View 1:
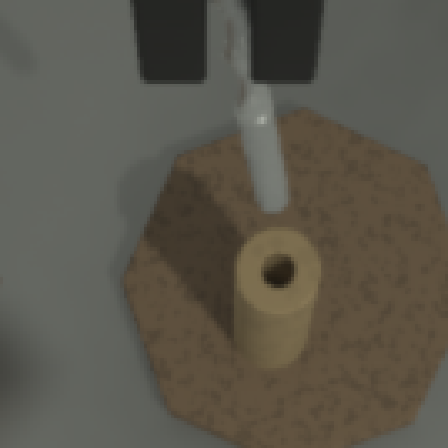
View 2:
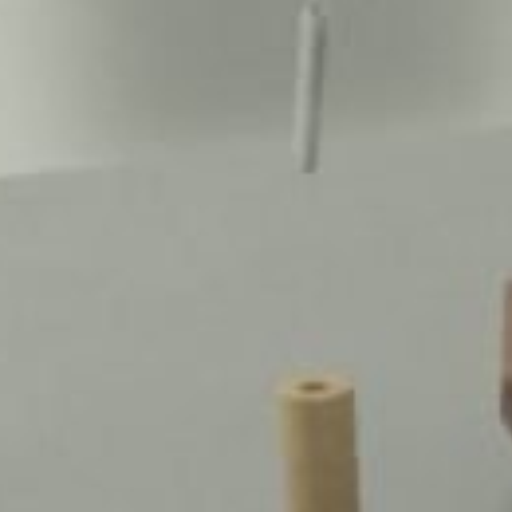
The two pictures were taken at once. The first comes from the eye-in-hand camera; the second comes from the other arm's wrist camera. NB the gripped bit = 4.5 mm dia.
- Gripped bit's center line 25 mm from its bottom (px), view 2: (315, 13)
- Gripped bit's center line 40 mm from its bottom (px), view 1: (238, 37)
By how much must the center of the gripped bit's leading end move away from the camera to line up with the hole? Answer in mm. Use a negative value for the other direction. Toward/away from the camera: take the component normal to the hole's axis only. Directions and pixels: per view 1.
2
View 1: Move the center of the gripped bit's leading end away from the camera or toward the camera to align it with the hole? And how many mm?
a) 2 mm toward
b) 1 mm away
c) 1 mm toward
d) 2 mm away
d
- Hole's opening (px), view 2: (315, 386)
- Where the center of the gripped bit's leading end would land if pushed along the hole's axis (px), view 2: (317, 381)
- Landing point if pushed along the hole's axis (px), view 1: (264, 282)
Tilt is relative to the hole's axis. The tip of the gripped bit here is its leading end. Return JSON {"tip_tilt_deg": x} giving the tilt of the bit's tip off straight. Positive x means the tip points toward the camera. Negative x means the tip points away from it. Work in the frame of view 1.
{"tip_tilt_deg": 2}
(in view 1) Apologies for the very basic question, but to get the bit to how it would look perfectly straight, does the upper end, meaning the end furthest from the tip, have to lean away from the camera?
No
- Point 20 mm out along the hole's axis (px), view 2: (309, 275)
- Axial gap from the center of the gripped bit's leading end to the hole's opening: 37 mm
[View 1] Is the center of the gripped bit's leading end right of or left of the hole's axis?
Left
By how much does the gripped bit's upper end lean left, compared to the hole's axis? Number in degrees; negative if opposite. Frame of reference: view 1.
7
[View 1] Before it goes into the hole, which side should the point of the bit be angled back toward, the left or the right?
It should be angled back toward the left.
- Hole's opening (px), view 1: (278, 269)
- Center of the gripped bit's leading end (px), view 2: (305, 171)
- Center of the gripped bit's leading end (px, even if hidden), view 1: (273, 197)
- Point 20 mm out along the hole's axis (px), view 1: (283, 226)
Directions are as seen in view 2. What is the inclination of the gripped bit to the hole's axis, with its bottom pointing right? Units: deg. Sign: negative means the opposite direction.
-8
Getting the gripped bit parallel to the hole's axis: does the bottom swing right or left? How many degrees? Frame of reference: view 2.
Right, 8°
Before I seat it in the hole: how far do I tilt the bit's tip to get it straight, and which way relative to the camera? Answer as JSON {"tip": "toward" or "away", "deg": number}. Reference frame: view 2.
{"tip": "away", "deg": 2}
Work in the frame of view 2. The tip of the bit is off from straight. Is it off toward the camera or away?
toward
